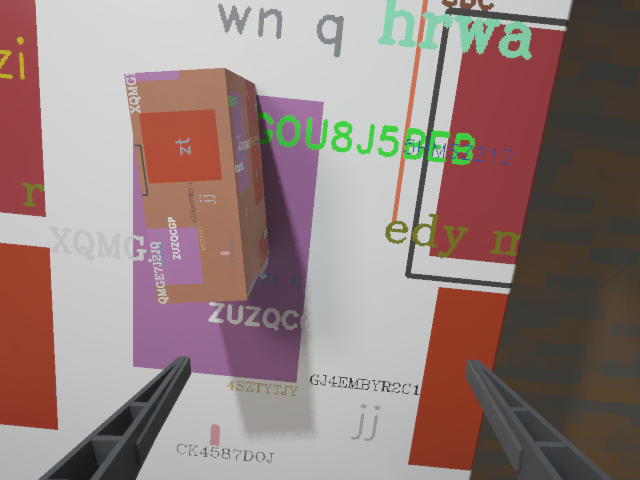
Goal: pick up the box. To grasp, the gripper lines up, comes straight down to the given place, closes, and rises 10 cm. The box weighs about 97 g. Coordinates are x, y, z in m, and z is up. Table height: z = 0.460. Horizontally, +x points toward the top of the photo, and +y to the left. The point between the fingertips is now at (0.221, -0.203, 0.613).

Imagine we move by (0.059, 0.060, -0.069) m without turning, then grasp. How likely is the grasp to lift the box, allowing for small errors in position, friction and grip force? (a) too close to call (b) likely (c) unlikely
a
